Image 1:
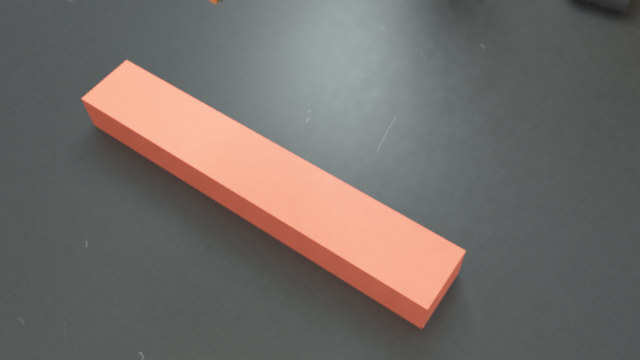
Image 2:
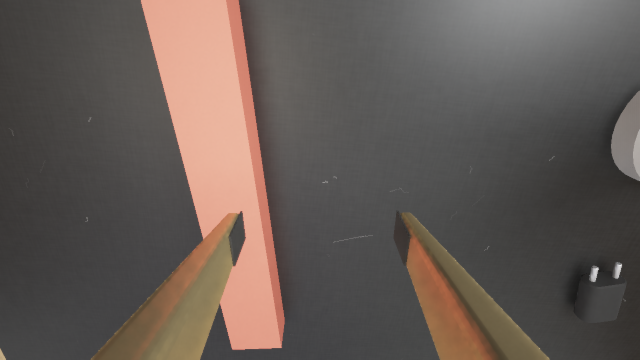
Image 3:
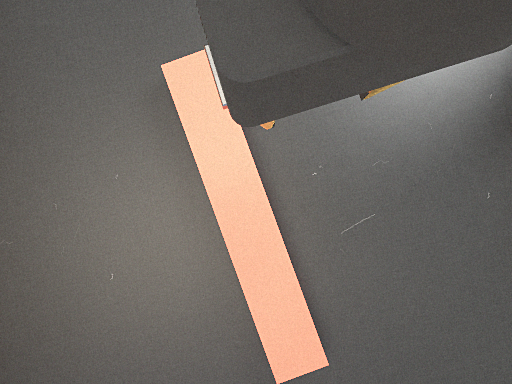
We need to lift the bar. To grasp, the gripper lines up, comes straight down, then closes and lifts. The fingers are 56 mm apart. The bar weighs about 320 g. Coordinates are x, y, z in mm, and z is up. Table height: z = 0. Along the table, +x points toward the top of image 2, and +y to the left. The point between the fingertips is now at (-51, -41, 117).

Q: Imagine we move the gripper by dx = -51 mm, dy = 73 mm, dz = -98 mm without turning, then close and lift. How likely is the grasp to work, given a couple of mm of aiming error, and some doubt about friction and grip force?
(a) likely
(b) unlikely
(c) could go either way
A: b
